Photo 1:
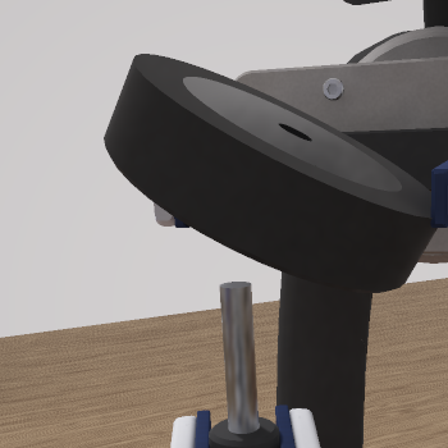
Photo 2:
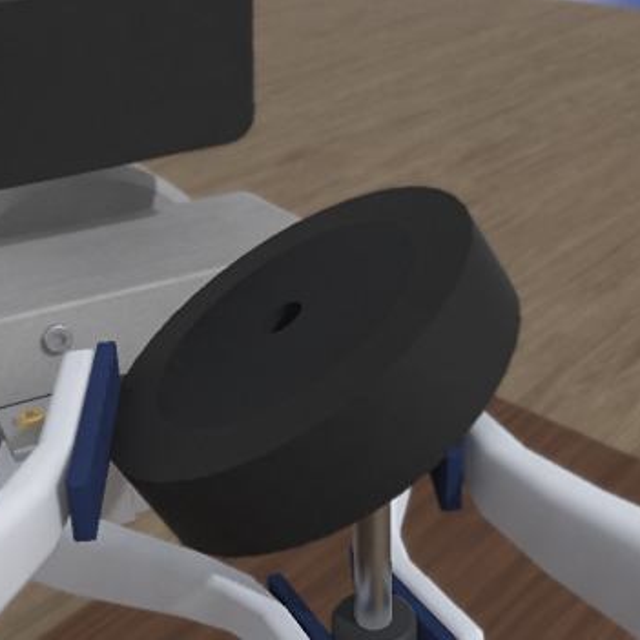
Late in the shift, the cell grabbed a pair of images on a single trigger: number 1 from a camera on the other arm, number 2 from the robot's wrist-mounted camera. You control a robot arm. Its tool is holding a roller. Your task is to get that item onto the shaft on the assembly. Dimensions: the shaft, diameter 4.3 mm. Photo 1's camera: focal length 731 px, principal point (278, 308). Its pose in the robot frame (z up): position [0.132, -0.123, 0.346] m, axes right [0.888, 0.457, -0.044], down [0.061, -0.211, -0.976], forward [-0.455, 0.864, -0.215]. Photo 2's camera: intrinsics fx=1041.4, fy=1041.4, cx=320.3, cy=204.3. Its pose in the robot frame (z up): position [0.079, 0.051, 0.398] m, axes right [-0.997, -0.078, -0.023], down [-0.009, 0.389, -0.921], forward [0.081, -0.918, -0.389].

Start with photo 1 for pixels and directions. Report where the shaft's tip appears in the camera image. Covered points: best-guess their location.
(235, 284)

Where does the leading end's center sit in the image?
(259, 206)

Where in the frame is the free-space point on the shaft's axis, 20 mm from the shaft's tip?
(226, 130)

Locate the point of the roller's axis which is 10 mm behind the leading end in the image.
(293, 136)

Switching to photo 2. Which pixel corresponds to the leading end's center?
(336, 393)

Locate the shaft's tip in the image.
(370, 467)

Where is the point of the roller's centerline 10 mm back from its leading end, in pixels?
(284, 321)

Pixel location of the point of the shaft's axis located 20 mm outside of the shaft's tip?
(367, 300)

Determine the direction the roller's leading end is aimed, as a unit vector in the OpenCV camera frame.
[0.52, 0.78, 0.35]

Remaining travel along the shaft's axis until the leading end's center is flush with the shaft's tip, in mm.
10.2 mm

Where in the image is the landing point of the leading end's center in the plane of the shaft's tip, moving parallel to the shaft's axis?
(339, 476)

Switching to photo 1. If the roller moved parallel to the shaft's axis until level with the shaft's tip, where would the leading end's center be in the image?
(263, 283)

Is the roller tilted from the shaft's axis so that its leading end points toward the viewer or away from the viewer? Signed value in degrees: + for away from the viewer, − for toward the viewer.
12

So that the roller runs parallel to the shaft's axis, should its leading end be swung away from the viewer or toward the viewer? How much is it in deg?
Toward, 12 degrees

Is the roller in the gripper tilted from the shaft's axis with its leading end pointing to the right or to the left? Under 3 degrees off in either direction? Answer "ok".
Left

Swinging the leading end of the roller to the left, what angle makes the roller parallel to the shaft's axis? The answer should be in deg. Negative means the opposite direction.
-27

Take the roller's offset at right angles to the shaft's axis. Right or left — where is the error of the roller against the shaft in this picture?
Right

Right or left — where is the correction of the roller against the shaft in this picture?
Left

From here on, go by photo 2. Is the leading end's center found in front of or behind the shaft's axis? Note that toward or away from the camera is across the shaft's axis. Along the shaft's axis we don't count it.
In front

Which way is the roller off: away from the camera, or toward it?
toward

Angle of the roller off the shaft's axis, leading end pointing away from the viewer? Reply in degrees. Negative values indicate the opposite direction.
3
